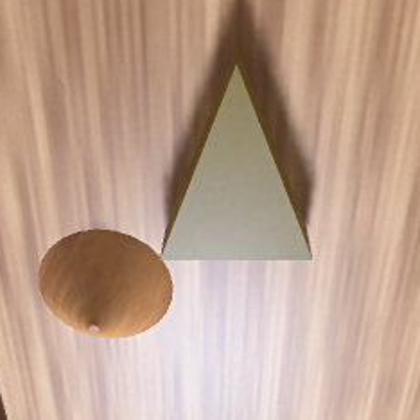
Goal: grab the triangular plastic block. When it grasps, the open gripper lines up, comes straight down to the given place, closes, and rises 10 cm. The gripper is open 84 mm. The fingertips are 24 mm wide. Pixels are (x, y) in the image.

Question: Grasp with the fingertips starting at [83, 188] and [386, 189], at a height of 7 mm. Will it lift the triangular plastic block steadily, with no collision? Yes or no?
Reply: Yes
